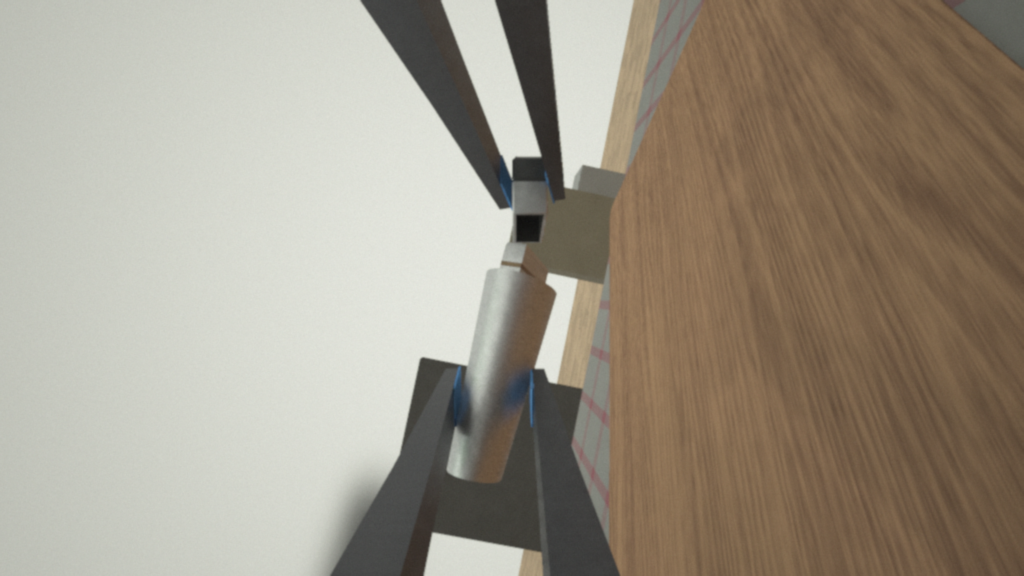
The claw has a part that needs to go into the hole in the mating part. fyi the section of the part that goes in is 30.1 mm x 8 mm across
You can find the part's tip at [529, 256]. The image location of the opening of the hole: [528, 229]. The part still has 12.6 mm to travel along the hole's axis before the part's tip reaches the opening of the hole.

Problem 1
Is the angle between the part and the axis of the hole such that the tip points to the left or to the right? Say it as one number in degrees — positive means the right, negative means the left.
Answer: 14

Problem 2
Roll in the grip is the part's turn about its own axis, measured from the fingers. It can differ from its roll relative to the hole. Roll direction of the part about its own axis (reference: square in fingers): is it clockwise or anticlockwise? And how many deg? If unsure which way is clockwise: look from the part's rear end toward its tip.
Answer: 20° anticlockwise

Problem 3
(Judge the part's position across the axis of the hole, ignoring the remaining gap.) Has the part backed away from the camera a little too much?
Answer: No

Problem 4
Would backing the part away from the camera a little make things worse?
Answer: No

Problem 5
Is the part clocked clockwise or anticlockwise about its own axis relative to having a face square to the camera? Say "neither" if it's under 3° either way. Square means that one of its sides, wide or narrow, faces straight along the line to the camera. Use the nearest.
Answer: Anticlockwise

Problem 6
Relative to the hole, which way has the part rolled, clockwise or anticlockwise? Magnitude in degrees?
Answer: 20° anticlockwise

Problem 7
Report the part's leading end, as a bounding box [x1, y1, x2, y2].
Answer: [507, 242, 548, 269]

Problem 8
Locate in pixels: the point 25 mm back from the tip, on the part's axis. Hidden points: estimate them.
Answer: [513, 317]

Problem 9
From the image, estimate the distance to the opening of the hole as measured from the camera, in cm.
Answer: 18.7 cm

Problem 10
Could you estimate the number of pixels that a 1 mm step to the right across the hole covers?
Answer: 2.4

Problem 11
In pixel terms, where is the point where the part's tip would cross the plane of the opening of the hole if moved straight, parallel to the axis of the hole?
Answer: [528, 226]

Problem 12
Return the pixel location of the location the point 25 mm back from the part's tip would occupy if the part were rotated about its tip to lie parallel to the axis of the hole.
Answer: [529, 319]
